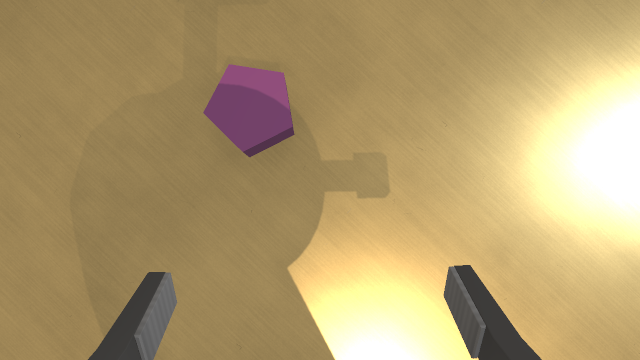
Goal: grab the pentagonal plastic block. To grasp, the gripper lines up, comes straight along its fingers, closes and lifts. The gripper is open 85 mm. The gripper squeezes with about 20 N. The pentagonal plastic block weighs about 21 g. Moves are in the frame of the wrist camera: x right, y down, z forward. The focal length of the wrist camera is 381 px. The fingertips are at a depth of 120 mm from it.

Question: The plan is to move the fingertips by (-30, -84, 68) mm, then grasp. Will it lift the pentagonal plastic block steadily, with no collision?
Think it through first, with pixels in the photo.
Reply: Open fingertips: (166, 75) and (340, 74)
Their height above the table: 9 mm
Way in: clear.
The fingers overlap it by 17 mm from their tips.
Width at the pads: 33 mm
Once gripped, the pads press on it about 20° from head-on.
Weight: about 21 g
Center of mass: (253, 110)
The pads can hold that.
Answer: Yes

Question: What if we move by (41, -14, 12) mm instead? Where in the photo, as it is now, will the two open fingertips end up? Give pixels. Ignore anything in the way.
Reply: (307, 234) and (551, 230)

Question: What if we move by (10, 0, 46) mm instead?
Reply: (238, 257) and (433, 252)

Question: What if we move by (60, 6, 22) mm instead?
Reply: (360, 287) and (587, 281)
